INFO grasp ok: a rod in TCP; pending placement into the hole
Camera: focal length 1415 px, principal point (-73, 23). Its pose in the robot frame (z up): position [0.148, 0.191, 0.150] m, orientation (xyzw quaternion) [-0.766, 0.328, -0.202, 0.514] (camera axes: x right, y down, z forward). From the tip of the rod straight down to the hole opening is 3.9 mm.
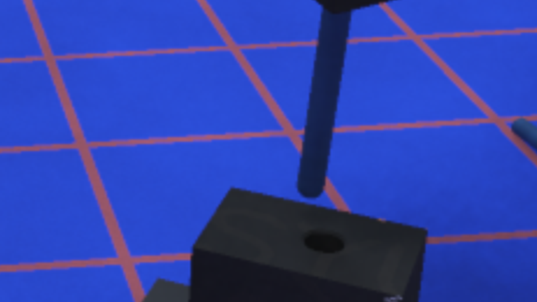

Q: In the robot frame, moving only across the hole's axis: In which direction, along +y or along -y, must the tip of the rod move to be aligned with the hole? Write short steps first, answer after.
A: Move right ≈ 2.8 mm, along [0.47, -0.88, 0.00]
Move to the far side ≈ -5.9 mm, along [0.88, 0.47, 0.00]
y: 2.8 × -0.88 + -5.9 × 0.47 = -5.2 mm
Answer: -y
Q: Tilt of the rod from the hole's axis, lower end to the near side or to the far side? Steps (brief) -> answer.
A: Lower end at (308, 196)
30 mm back along its center line: (335, 23)
If it were straight, that would be at (325, 13)
The difference has a component of 8.1 px to the near side
At about 2.68 px/mm, that's 8.1 / 2.68 = 3.0 mm
Its tail end leans asin(3.0 / 30) = 6° that way, so its lower end points to the far side
Answer: Far side
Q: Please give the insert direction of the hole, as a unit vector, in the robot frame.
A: [0.00, 0.00, -1.00]
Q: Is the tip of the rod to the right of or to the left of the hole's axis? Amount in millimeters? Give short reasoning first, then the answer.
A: Lower end at (308, 196), hole at (324, 240)
Gap along the axis ≈ 3.9 mm
Pushed straight in, it lands at (306, 218)
Its miss has a component of 19.4 px left
Scale that way ≈ 6.94 px/mm
Offset = 19.4 / 6.94 = 2.8 mm
Answer: Left, 2.8 mm
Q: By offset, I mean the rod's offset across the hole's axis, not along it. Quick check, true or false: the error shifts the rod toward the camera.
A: False
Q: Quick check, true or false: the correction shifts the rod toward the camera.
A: True
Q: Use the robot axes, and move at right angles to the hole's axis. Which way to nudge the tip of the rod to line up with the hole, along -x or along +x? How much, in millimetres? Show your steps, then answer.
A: Move right ≈ 2.8 mm, along [0.47, -0.88, 0.00]
Move to the far side ≈ -5.9 mm, along [0.88, 0.47, 0.00]
x: 2.8 × 0.47 + -5.9 × 0.88 = -3.9 mm
Answer: -x, 3.9 mm
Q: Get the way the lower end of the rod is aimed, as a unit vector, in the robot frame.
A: [0.07, 0.09, -0.99]
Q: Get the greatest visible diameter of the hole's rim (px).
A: 41 px
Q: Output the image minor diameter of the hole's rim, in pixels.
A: 20 px
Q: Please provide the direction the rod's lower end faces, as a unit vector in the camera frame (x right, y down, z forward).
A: [0.01, 0.87, 0.49]
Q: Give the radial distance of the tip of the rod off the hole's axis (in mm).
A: 6.5 mm
